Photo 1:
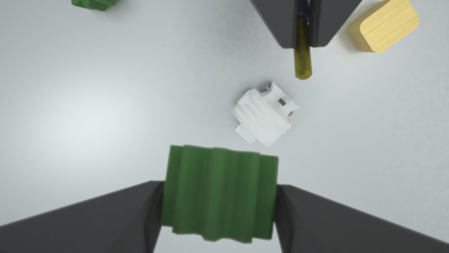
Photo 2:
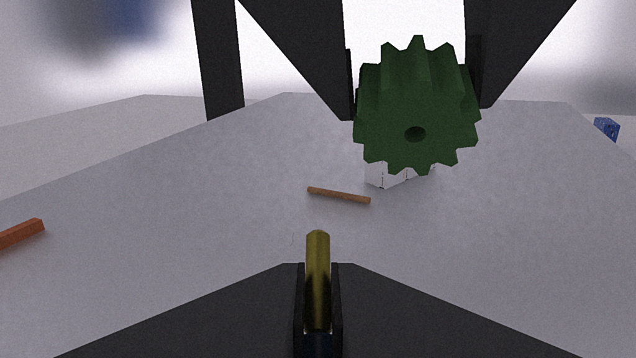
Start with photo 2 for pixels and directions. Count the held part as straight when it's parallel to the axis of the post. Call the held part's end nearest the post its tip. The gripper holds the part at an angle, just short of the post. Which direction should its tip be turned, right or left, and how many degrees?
Right, 4 degrees
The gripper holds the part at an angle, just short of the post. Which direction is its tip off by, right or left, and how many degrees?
Left, 4 degrees
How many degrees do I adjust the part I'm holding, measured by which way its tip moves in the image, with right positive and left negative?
4°
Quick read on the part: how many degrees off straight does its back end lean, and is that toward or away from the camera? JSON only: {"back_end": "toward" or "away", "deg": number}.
{"back_end": "away", "deg": 9}
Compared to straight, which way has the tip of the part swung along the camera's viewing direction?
Toward the camera
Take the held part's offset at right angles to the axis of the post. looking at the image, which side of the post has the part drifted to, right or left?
right
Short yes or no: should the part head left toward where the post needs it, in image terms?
Yes
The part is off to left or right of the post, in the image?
Right
